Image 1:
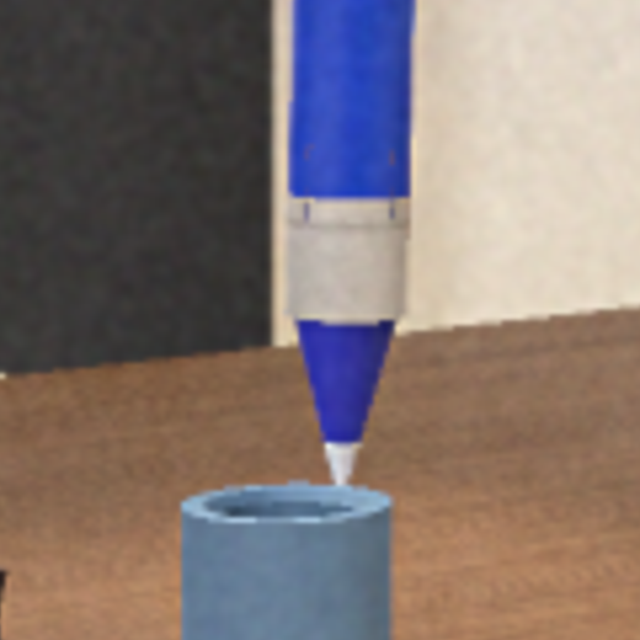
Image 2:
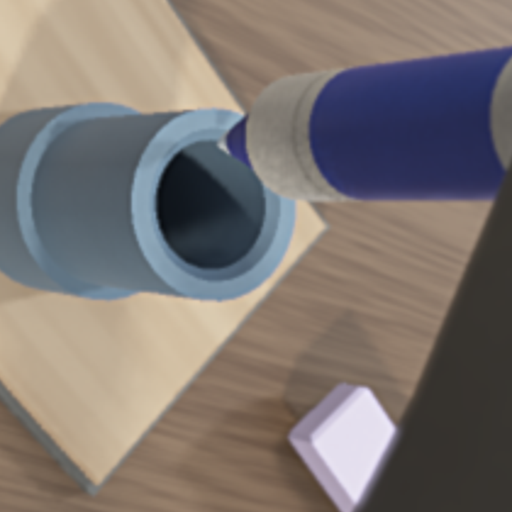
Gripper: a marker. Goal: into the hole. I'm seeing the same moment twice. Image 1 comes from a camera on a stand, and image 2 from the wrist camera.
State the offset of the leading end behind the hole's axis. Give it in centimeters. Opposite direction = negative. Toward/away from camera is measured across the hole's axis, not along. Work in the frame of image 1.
-0.4
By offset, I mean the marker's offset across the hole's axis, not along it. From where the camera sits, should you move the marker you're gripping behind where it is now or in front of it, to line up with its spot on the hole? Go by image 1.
Behind
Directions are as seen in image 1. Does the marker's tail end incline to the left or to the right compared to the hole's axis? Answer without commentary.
Right
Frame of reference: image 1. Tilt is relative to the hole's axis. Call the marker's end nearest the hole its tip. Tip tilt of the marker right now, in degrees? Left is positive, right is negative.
+2°
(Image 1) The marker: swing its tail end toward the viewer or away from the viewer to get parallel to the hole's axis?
Toward
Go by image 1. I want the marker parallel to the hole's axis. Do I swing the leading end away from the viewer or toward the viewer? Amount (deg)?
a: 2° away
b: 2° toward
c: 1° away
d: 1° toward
a
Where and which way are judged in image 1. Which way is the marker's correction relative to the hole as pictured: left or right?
Left
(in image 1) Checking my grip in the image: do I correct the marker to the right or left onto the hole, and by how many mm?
Left, 6 mm
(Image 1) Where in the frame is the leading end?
(341, 483)
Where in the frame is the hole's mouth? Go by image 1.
(286, 503)
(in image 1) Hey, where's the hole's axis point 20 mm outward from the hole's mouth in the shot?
(285, 318)
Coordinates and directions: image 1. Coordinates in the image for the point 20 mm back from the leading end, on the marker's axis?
(346, 297)
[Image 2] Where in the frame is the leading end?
(222, 142)
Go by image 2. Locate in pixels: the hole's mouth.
(216, 204)
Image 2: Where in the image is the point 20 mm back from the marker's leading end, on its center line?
(308, 137)
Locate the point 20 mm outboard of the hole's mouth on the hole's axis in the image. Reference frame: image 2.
(307, 207)
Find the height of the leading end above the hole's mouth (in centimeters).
0.3
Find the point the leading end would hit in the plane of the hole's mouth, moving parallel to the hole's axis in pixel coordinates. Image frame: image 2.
(211, 143)
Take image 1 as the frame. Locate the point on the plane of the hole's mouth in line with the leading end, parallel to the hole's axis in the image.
(341, 509)
